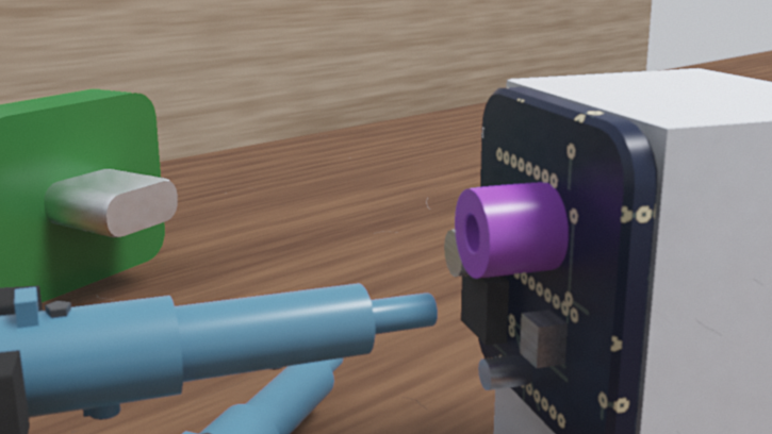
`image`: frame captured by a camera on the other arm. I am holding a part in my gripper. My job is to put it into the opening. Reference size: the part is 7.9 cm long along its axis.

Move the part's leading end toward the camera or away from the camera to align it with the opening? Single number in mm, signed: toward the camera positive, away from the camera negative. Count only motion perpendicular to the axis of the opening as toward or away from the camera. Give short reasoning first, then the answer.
Tip at (430, 309), opening at (471, 233)
Gap along the axis ≈ 5.1 mm
Pushed straight in, it lands at (466, 305)
Its miss has a component of 13.5 px away from the camera
Scale that way ≈ 2.81 px/mm
Offset = 13.5 / 2.81 = 4.8 mm
Final answer: 4.8

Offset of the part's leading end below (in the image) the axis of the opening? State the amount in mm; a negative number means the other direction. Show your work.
Tip at (430, 309), opening at (471, 233)
Gap along the axis ≈ 5.1 mm
Pushed straight in, it lands at (466, 305)
Its miss has a component of 70.8 px down in the image
Scale that way ≈ 7.53 px/mm
Offset = 70.8 / 7.53 = 9.4 mm
Final answer: 9.4

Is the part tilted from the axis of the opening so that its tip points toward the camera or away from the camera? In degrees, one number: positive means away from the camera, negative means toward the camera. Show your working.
If it were straight, the part would be seen about 71° from end-on
It's seen about 67° from end-on
Its tail end leans 71 - 67 = 4° toward the camera, so its tip points away from the camera
Final answer: 4

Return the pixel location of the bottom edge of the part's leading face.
(433, 326)

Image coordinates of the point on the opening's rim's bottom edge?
(473, 252)

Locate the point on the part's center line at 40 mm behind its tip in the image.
(126, 351)

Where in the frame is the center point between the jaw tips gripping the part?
(32, 360)

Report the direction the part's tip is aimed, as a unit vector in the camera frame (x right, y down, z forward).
[0.95, -0.10, 0.30]

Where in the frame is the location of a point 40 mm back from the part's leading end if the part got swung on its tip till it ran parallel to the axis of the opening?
(125, 346)
